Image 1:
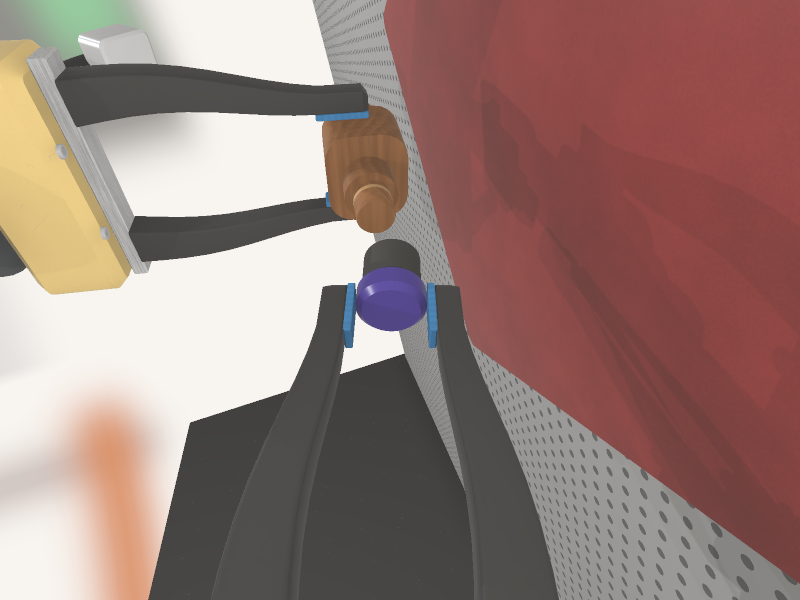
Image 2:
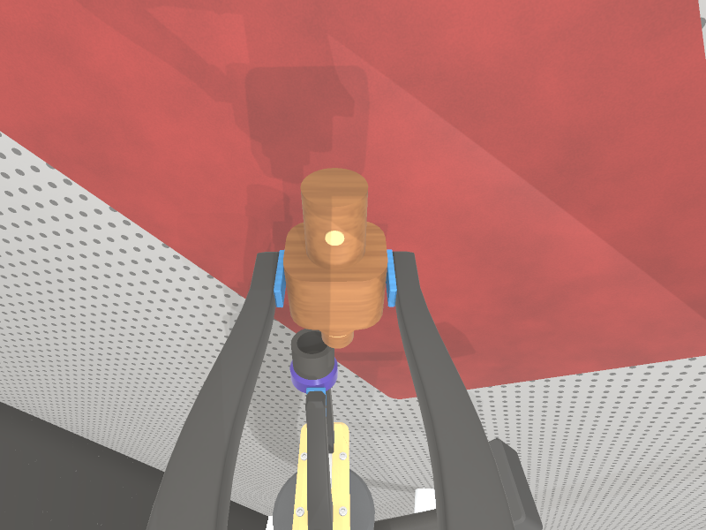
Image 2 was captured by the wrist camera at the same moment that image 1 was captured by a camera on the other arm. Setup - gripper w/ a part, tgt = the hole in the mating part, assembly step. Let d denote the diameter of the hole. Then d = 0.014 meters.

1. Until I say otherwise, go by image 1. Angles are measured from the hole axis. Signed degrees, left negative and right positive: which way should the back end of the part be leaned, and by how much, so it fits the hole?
+9°
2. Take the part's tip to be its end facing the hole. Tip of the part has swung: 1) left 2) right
2
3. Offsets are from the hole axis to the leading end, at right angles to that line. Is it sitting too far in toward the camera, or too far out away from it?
Too far in toward the camera
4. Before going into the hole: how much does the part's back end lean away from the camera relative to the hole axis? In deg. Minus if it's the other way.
1
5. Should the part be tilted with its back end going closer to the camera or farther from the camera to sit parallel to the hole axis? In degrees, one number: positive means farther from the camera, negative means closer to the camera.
-1
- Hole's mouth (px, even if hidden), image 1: [392, 261]
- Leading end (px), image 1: [376, 217]
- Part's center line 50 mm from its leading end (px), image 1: [361, 148]
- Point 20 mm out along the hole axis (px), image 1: [392, 226]
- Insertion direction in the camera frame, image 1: [0.00, 0.71, -0.71]
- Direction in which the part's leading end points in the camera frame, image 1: [0.16, 0.69, -0.71]
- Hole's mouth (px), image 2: [312, 342]
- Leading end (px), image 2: [337, 335]
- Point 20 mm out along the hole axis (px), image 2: [310, 308]
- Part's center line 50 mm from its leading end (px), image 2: [335, 249]
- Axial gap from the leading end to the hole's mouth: 9.6 mm
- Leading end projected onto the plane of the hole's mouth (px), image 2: [337, 351]
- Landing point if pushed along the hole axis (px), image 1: [375, 234]
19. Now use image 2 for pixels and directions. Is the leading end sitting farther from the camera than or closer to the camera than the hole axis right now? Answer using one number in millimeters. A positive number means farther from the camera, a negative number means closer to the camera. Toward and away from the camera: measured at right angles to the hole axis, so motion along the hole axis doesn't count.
-6.0
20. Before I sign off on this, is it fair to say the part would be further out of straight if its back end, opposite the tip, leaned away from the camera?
No
